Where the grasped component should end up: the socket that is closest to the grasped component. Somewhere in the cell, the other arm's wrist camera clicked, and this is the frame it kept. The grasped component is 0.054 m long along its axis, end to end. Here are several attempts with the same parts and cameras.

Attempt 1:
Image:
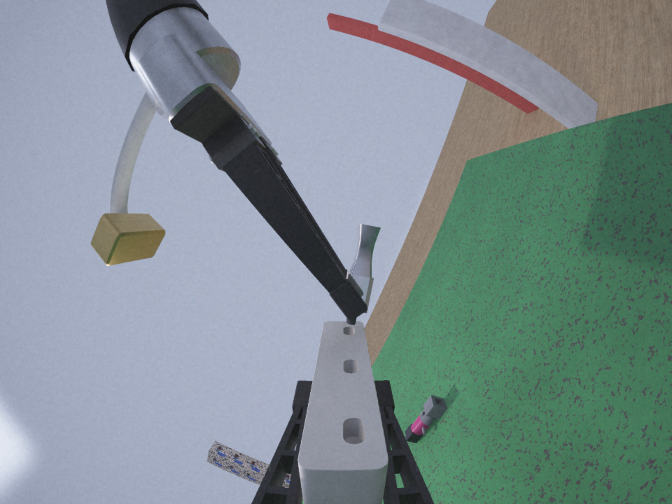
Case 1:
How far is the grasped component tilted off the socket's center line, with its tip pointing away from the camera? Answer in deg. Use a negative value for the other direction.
-5
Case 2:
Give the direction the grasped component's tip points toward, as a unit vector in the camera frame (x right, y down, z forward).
[-0.18, 0.98, 0.04]

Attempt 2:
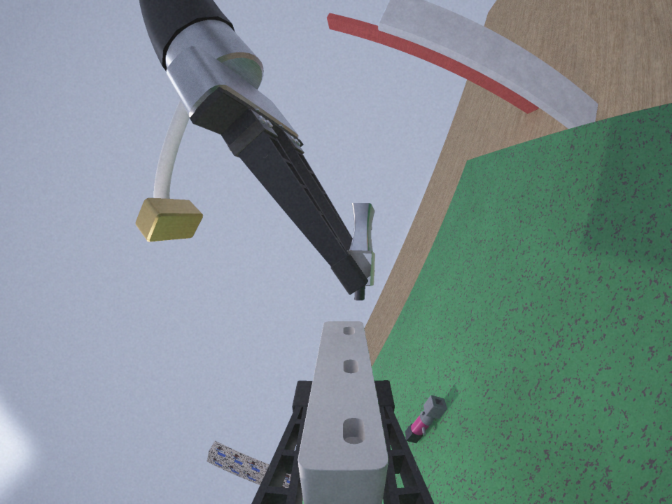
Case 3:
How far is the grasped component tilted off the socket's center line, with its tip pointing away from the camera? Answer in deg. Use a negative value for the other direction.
-11
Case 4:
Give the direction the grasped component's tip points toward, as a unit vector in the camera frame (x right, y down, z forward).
[-0.05, 1.00, -0.06]

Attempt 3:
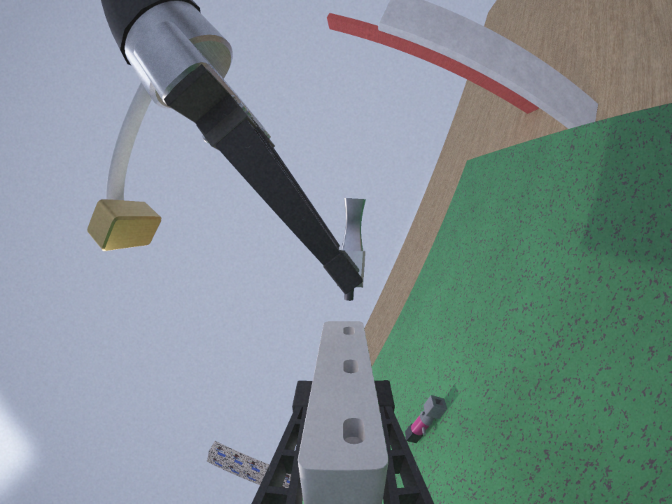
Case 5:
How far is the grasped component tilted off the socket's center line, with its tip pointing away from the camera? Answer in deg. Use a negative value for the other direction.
0
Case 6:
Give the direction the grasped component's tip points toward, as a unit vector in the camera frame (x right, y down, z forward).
[-0.05, 0.99, 0.12]

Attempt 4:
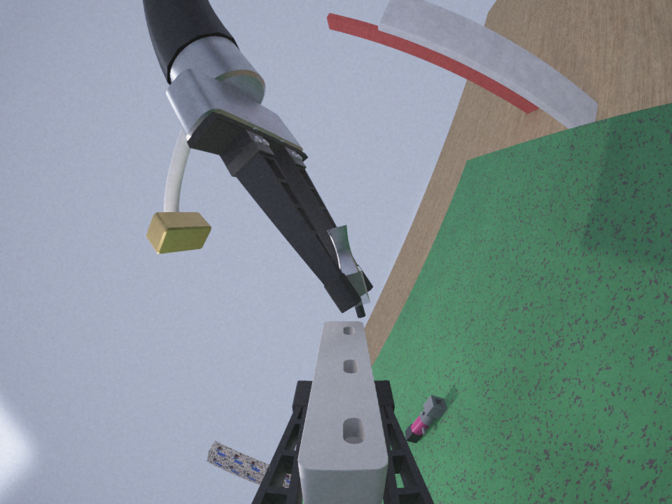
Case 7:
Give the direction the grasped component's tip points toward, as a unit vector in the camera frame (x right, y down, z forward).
[0.27, 0.96, 0.10]

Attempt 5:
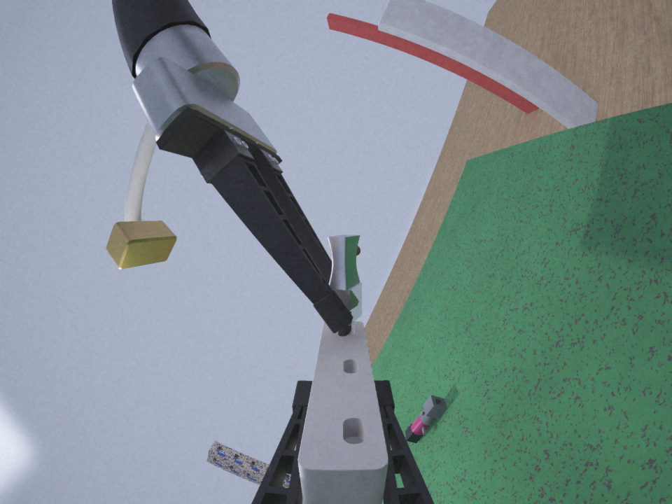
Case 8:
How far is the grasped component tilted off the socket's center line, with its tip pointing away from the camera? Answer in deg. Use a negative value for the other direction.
0
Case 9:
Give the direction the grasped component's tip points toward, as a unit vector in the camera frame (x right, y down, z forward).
[0.01, 0.99, 0.12]

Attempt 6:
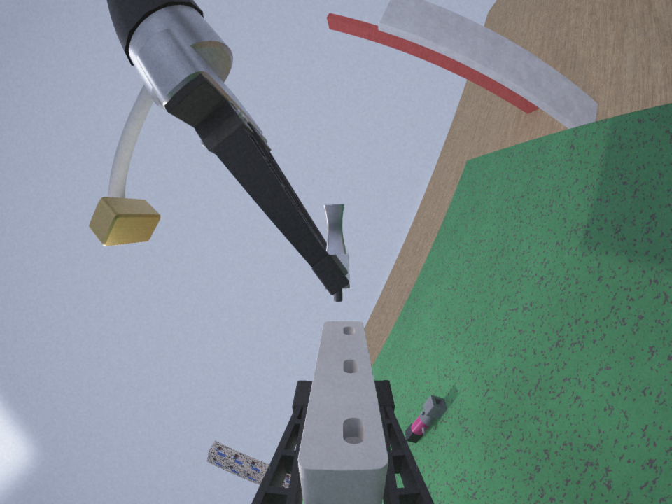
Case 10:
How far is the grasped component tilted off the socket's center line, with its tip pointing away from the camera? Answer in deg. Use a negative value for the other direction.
+1
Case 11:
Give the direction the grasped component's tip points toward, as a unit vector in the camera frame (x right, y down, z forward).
[0.04, 0.99, 0.13]

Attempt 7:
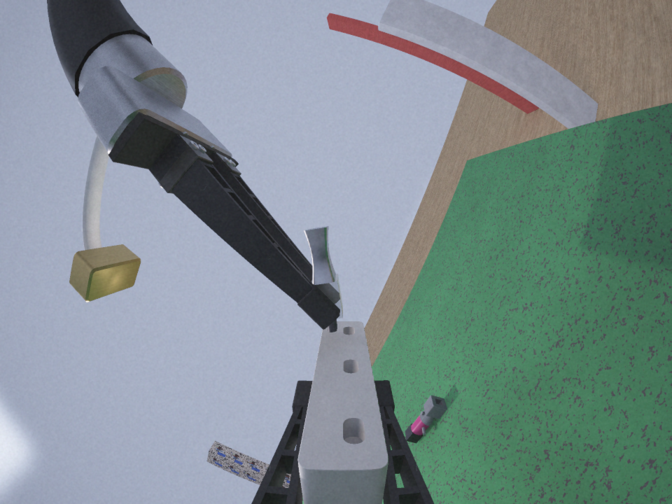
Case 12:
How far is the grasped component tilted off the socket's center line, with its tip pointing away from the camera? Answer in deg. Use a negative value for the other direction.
+1
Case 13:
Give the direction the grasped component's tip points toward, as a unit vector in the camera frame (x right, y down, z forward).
[0.15, 0.98, 0.13]

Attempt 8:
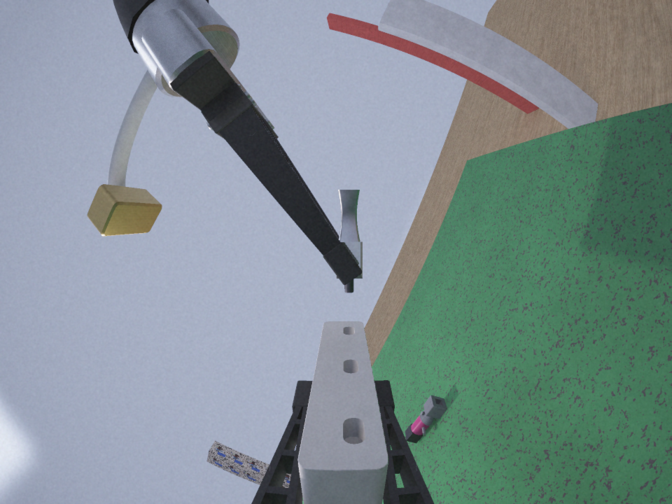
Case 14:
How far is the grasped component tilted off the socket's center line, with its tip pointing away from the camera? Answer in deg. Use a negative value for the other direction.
0
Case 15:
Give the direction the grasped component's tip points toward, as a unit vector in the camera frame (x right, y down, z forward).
[0.01, 0.99, 0.12]
